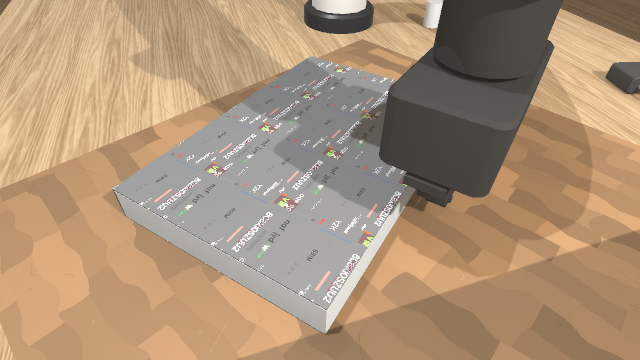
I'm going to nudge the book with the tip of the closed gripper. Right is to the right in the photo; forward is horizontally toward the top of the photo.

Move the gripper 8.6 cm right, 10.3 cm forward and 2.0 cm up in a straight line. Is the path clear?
Yes
